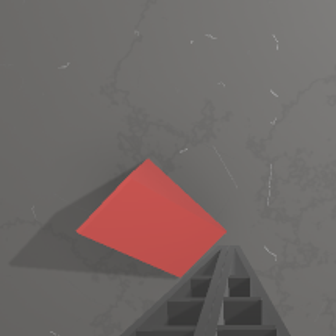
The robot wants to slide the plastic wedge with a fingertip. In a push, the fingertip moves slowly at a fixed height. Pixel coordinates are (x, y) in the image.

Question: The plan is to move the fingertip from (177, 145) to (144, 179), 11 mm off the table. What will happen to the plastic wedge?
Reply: It slides, and turns counterclockwise by about 20° (seen from above).
